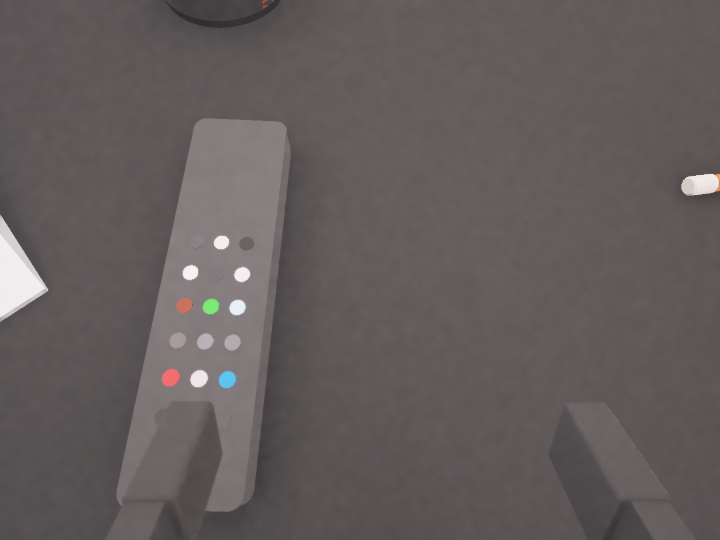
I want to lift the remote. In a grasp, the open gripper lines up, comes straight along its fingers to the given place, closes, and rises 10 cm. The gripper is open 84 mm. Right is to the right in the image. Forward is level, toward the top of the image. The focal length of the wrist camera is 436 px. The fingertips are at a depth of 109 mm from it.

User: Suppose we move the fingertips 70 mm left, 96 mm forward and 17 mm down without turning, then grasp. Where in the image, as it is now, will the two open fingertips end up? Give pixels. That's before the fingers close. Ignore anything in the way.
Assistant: (68, 146) and (302, 150)

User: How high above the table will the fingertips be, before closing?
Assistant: 79 mm

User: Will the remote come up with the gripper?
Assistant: No
